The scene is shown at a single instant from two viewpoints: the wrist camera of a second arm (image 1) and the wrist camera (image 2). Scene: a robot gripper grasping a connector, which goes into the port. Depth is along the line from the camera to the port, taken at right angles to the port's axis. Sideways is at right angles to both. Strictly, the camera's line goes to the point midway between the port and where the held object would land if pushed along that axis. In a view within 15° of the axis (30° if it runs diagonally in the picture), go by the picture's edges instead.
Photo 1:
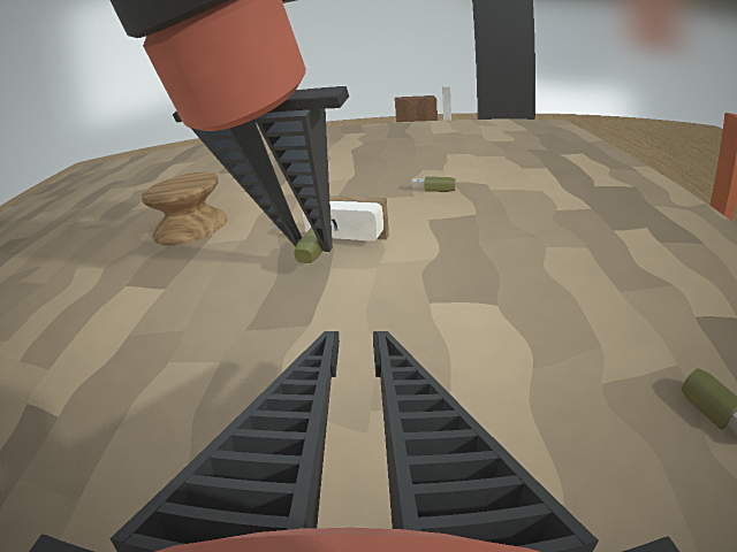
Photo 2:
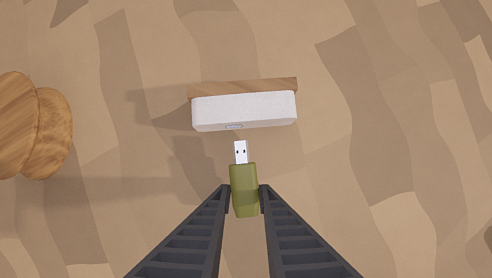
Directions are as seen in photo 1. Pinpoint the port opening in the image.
(330,224)
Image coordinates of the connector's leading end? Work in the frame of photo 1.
(328,224)
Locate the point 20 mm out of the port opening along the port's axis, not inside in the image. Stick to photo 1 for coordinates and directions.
(318,237)
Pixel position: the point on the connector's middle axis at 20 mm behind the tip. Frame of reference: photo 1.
(316,239)
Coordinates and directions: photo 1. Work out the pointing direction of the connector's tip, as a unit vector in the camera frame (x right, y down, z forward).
[0.33, -0.55, 0.77]
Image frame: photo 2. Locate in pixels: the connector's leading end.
(239,140)
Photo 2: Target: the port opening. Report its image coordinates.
(234,126)
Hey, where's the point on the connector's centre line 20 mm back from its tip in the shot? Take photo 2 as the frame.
(243,178)
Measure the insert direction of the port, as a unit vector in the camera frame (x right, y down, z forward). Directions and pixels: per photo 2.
[-0.08, -0.99, 0.13]
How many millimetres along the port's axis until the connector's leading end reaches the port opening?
9 mm
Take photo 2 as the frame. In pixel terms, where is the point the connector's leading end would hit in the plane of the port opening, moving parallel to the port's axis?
(238,124)
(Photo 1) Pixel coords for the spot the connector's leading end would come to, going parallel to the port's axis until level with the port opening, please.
(333,219)
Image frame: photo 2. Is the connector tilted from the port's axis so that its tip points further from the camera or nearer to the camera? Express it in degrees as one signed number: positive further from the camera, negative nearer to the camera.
-5
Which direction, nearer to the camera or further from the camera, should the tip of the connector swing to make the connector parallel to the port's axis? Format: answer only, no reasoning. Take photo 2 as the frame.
further
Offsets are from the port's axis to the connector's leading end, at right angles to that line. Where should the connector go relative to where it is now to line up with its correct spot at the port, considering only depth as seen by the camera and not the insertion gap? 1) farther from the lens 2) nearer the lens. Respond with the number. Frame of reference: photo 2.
1
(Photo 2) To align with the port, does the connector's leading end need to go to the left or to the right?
left
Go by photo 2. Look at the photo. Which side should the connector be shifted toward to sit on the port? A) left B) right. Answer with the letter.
A
